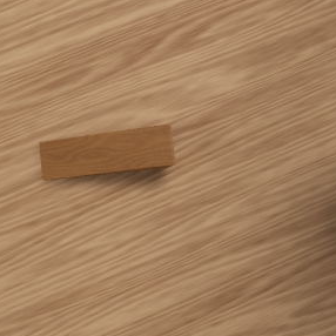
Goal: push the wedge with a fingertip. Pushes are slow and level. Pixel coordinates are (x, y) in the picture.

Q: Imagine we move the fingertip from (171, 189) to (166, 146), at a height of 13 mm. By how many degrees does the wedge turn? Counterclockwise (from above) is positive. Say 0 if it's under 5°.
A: 25
